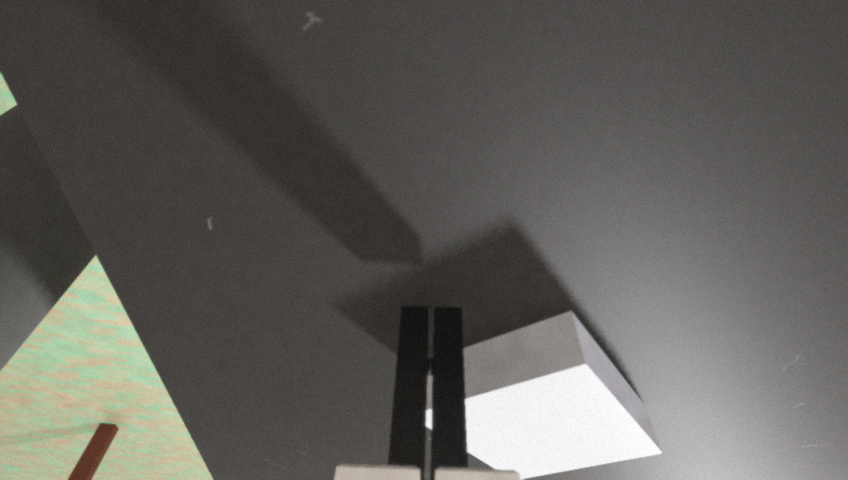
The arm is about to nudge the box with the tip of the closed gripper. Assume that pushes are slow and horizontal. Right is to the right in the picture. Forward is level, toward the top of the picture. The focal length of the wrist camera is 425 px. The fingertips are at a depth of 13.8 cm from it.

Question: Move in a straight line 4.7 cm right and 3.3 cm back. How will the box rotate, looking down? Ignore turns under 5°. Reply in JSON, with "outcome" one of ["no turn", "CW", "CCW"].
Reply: {"outcome": "CW"}
